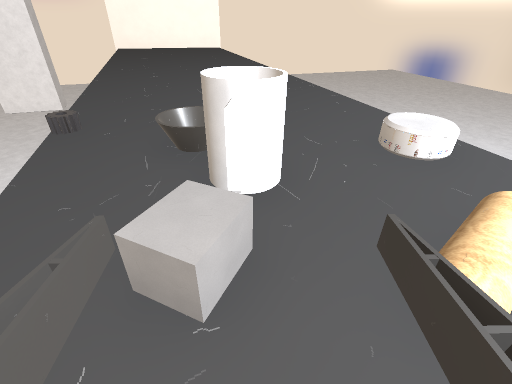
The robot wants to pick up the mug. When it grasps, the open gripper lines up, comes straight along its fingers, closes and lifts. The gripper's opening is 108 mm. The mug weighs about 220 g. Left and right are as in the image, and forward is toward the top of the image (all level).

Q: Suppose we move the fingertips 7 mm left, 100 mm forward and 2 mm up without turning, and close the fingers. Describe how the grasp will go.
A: The fingers miss it, and close on air.

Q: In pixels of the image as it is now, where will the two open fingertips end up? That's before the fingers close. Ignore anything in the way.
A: (164, 135) and (318, 136)
